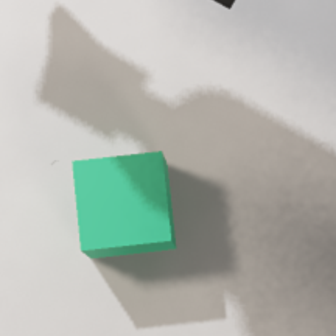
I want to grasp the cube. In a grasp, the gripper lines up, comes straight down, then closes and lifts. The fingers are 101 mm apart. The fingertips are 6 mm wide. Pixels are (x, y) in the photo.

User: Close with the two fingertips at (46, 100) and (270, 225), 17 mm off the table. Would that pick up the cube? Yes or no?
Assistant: No
